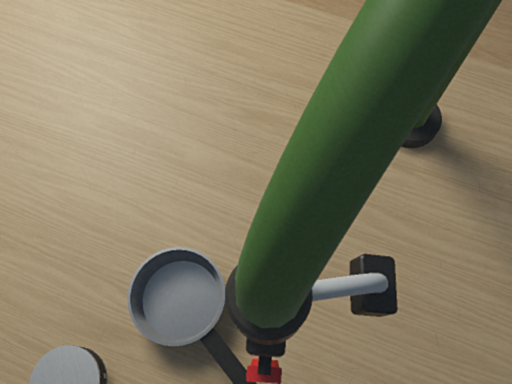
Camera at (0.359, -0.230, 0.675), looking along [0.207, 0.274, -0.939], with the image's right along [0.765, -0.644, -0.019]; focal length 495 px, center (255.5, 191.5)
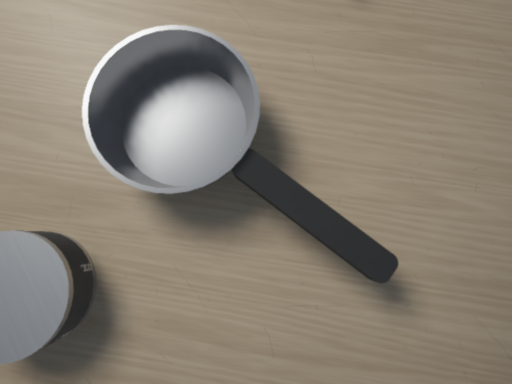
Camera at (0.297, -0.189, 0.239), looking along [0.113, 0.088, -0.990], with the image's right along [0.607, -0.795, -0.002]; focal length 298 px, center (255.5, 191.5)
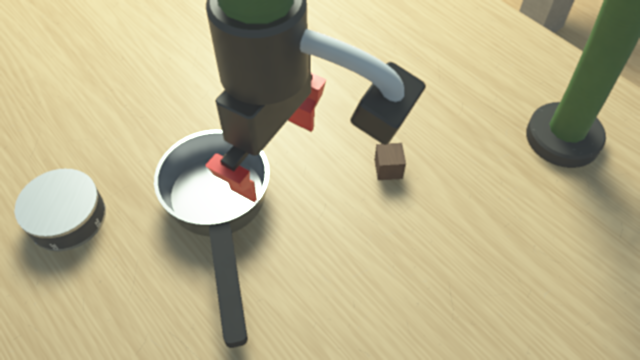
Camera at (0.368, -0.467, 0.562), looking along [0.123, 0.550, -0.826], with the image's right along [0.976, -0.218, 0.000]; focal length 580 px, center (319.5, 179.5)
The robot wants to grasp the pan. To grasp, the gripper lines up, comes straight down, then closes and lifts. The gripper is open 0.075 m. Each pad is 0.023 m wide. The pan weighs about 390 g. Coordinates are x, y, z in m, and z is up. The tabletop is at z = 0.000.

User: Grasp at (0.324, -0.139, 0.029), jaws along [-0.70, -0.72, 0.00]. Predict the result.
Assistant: It swings in the fingers, since they grip too far from its center of mass.
